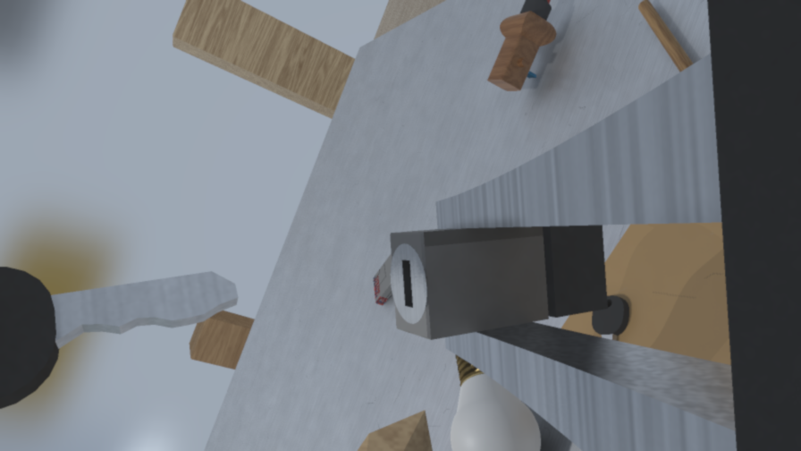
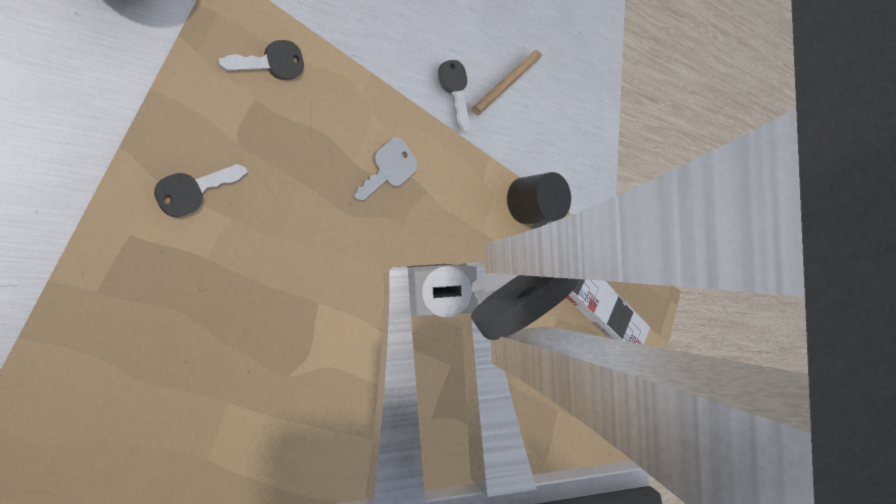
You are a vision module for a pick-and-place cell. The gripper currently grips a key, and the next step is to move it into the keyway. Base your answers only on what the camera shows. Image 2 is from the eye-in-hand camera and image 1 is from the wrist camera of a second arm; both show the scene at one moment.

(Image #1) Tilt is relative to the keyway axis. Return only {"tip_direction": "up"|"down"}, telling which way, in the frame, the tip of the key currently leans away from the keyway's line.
{"tip_direction": "up"}

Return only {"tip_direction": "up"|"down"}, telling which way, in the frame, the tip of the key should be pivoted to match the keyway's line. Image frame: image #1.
{"tip_direction": "down"}

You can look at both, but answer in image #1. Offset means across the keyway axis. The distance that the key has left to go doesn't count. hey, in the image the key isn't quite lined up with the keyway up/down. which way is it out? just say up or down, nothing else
up

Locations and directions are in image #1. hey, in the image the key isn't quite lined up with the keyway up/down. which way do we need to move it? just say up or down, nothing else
down

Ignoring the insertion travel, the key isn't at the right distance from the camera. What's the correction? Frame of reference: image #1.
Bring it closer to the camera.

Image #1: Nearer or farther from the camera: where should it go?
nearer
